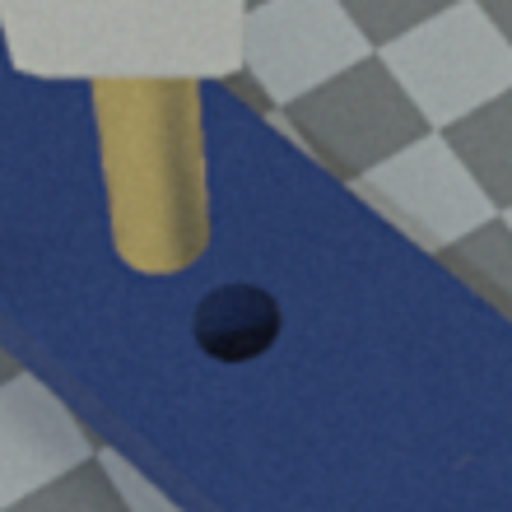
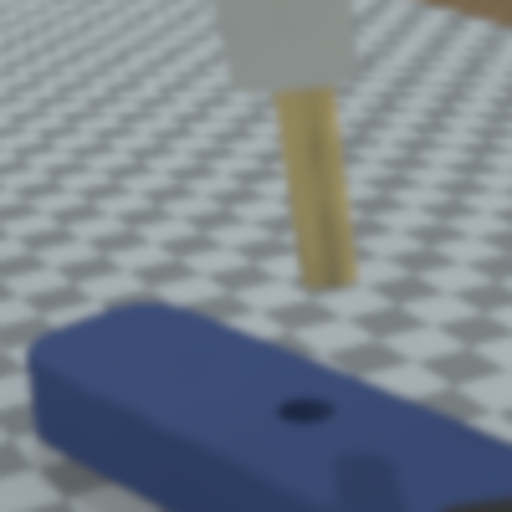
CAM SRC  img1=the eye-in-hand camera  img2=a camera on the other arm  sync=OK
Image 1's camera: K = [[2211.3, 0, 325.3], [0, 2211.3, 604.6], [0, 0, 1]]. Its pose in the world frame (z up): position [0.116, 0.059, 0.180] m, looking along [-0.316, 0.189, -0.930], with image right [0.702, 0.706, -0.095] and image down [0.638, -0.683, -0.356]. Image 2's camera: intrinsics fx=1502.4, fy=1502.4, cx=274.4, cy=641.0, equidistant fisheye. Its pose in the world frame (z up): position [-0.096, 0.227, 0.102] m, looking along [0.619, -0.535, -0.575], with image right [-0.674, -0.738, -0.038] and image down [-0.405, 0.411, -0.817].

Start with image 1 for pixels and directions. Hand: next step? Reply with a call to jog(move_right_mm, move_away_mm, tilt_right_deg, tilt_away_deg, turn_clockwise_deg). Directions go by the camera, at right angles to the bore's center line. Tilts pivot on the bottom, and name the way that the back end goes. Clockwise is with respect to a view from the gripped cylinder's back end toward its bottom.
jog(3.8, 0.8, -7, -4, 0)
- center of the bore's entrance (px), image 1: [236, 322]
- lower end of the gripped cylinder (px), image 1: [161, 233]
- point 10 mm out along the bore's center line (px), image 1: [220, 263]
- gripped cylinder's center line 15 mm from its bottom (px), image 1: [147, 108]
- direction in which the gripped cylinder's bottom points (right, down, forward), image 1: [0.00, 0.44, 0.90]
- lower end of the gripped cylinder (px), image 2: [329, 277]
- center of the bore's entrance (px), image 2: [306, 410]
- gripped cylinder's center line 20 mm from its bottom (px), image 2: [309, 133]
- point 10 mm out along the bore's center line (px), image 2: [304, 341]
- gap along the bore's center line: 18 mm
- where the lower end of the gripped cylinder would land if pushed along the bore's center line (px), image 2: [332, 404]
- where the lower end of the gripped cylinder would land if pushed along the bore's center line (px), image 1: [196, 343]
